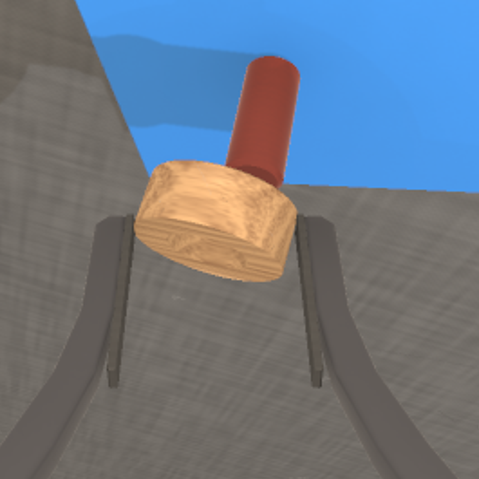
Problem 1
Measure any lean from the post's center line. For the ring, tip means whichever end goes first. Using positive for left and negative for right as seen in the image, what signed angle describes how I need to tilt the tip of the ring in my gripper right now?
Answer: 4.4°
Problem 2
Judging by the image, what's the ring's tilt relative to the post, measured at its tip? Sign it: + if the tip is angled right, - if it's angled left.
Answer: 4.4°
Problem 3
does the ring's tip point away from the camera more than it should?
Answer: no
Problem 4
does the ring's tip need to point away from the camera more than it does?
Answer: yes
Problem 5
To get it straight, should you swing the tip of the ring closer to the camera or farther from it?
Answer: farther
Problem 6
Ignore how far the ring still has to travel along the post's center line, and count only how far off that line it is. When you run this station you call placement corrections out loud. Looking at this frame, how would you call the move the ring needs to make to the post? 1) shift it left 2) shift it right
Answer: 2
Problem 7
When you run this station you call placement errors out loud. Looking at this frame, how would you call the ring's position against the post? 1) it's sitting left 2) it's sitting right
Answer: 1
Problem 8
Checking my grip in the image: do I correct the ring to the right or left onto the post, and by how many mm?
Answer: Right, 4 mm
